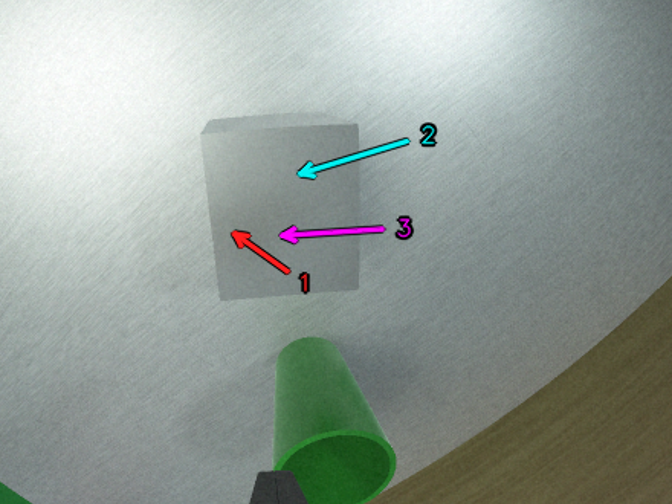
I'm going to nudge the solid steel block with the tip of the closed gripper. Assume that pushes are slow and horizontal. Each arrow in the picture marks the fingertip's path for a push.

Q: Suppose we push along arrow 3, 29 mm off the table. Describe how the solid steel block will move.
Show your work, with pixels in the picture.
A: The push goes from (382, 229) to (282, 235).
In the picture, it goes mostly left.
The center of mass is at (276, 192). Projected to the push's height, it's at (274, 187).
The push's line passes below the center of mass.
Pushing left, below the center of mass, turns it clockwise.
Answer: It slides, and turns clockwise by about 40° (seen from above).
